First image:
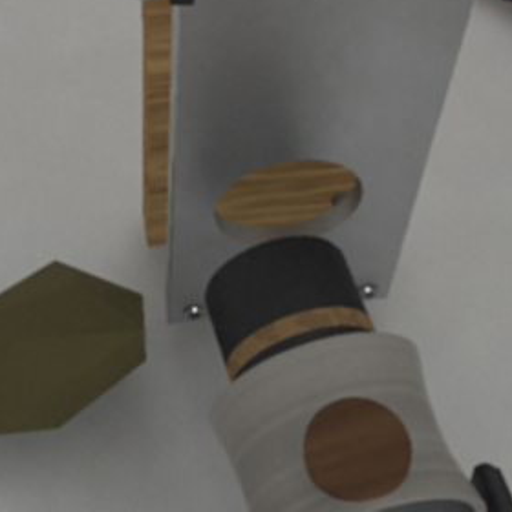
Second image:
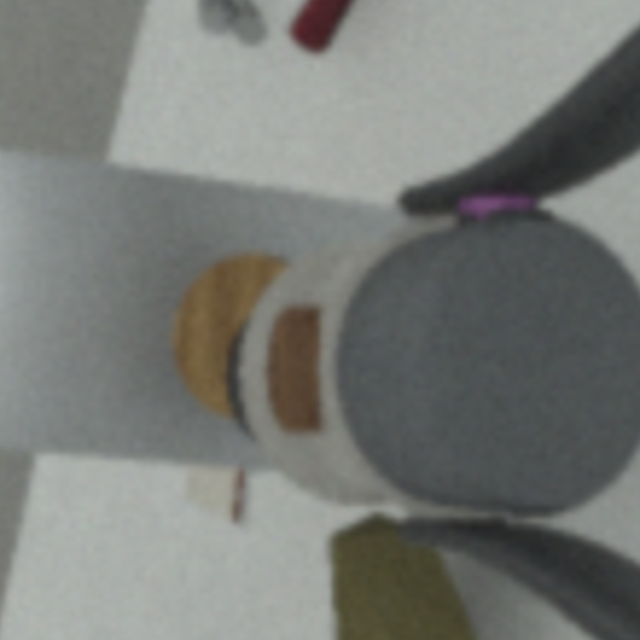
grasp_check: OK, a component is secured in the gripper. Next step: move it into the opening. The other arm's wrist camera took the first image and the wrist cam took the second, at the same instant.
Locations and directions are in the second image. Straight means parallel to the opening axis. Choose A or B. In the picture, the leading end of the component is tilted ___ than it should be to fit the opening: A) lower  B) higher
A

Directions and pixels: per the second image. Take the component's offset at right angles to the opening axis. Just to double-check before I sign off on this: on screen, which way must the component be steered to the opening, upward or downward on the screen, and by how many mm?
Upward, 4.7 mm

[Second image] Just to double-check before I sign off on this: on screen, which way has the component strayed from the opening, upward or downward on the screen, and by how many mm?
Downward, 4.7 mm

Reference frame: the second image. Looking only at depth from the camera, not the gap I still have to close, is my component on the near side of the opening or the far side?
It's on the far side.

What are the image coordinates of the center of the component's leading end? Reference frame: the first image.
(273, 275)

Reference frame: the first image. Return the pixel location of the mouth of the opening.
(288, 204)

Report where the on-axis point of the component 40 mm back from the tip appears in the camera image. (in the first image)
(345, 473)

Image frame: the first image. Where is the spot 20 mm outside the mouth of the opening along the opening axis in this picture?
(310, 294)

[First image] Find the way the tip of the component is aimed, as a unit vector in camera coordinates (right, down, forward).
[-0.25, -0.75, 0.62]

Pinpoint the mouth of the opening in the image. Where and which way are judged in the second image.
(254, 338)

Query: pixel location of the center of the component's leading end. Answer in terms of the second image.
(301, 377)

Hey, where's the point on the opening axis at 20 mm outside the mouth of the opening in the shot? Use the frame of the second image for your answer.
(296, 346)

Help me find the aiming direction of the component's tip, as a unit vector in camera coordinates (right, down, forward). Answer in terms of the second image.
[-0.34, 0.00, 0.94]

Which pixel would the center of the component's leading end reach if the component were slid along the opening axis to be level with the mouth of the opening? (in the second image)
(275, 370)

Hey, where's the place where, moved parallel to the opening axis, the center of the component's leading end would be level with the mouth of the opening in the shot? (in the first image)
(260, 220)

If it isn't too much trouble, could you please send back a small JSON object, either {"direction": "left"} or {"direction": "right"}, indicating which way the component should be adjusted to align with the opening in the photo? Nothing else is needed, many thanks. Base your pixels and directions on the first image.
{"direction": "right"}

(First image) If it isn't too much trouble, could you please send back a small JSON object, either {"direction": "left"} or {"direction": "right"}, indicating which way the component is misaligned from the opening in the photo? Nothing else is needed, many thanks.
{"direction": "left"}
